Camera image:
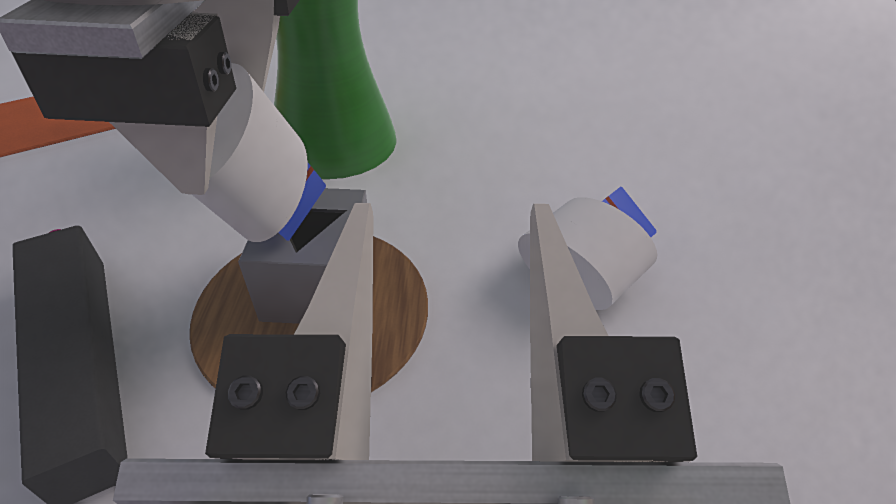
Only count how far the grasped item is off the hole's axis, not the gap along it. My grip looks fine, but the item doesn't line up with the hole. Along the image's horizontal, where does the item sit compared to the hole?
To the left of it.
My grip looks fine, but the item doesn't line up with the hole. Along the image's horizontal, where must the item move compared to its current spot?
To the right of it.
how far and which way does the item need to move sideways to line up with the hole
3.0 mm right
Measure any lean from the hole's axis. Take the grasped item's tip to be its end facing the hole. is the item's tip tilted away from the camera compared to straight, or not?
yes
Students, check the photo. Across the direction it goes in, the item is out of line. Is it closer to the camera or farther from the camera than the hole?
Farther
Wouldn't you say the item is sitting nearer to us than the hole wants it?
No
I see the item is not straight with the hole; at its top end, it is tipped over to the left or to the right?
It is tipped to the left.
